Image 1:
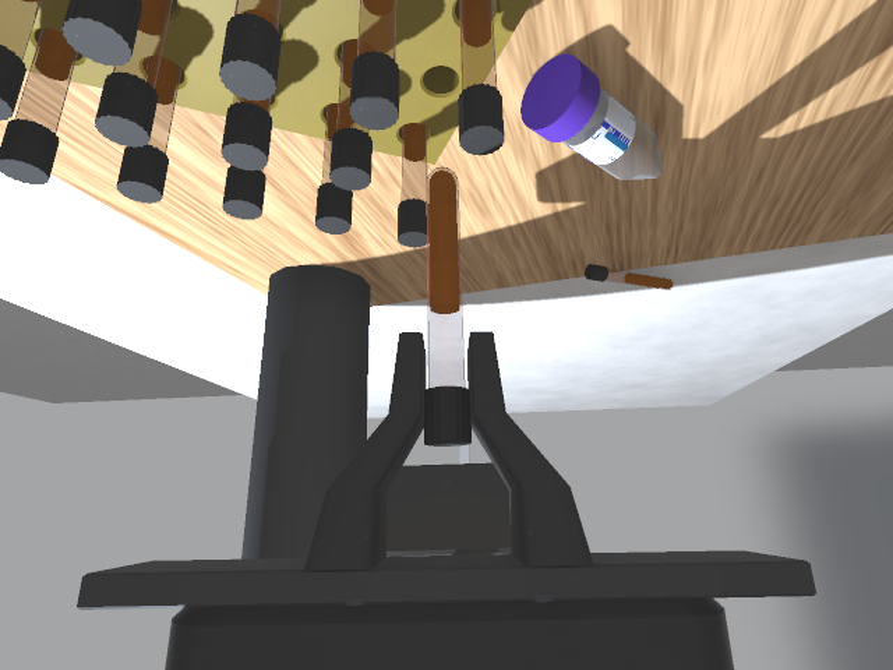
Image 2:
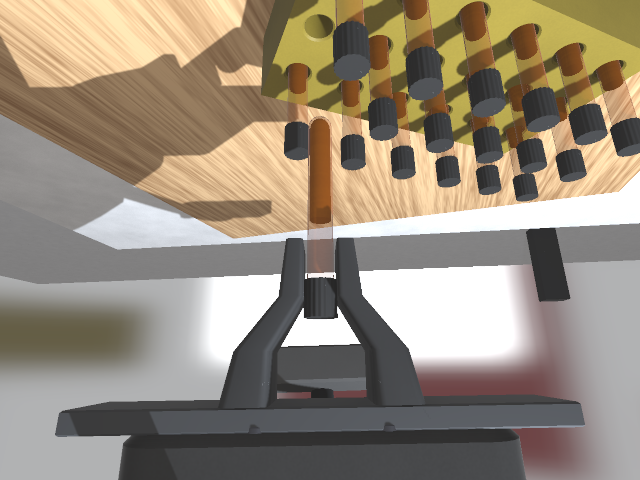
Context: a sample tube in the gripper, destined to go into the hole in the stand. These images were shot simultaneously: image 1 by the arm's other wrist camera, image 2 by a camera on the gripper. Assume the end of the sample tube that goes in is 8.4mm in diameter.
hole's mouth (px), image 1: (441, 82)
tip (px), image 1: (442, 170)
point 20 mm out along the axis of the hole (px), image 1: (441, 138)
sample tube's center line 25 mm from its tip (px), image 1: (443, 255)
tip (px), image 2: (319, 118)
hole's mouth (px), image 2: (318, 28)
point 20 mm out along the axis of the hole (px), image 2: (319, 72)
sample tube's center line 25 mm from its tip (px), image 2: (320, 181)
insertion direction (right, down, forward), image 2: [-0.01, -0.95, 0.31]
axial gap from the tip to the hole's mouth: 35.0 mm
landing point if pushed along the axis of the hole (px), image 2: (319, 41)
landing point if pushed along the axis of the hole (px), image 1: (440, 65)
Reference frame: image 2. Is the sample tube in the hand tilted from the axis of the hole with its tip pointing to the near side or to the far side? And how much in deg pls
0.8 degrees to the near side
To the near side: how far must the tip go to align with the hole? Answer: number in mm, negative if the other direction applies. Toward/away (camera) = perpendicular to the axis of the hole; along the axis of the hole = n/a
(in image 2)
6.2
